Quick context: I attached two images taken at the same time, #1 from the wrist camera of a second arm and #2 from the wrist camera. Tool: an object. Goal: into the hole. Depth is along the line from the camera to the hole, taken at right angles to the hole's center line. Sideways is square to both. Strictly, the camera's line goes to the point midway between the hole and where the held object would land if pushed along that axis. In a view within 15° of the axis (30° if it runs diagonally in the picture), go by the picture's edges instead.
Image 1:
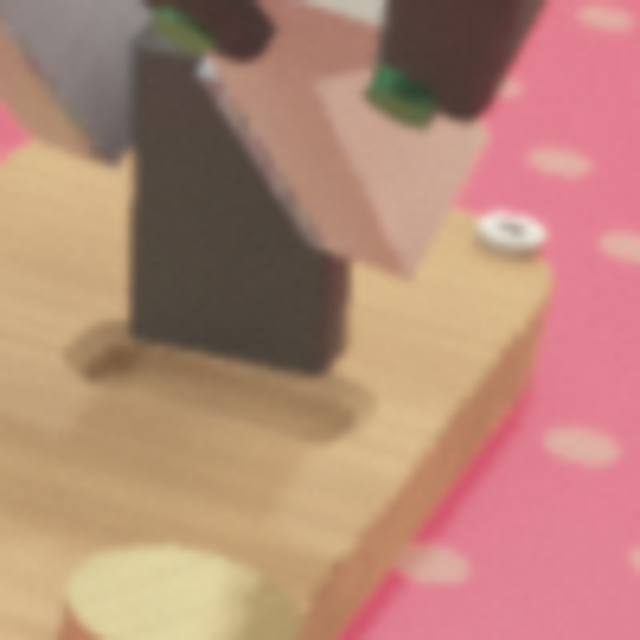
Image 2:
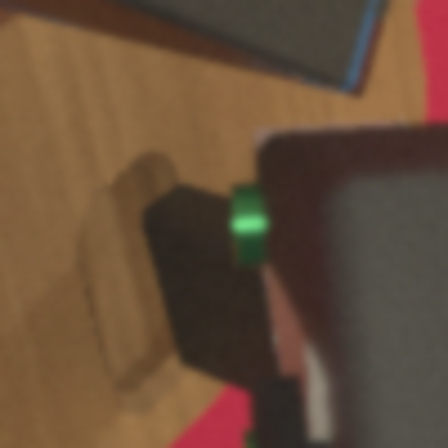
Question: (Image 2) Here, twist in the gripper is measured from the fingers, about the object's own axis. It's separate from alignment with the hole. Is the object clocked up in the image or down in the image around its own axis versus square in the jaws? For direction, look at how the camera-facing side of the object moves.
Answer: Down

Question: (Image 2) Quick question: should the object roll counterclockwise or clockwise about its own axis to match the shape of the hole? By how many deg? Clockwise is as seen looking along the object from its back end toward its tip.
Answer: Counterclockwise, 2 degrees

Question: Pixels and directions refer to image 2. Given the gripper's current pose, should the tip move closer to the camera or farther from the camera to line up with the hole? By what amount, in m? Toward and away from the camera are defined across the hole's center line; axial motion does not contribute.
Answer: Closer, 0.0018 m

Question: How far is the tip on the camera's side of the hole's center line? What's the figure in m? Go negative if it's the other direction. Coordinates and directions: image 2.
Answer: -0.0018

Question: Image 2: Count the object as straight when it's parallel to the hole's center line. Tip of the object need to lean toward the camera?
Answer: Yes

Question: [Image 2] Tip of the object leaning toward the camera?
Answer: No
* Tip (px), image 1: (237, 344)
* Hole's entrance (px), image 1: (220, 379)
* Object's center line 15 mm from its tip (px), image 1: (242, 167)
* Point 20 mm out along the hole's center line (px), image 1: (263, 135)
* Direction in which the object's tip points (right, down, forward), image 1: [0.06, 0.84, 0.54]
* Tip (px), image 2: (182, 274)
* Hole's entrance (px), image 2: (145, 284)
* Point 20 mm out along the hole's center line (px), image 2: (335, 351)
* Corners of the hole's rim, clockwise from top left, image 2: (82, 220), (160, 153), (203, 342), (131, 413)
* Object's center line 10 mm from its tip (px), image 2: (263, 304)
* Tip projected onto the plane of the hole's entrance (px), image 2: (164, 268)
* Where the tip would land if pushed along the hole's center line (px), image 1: (232, 367)
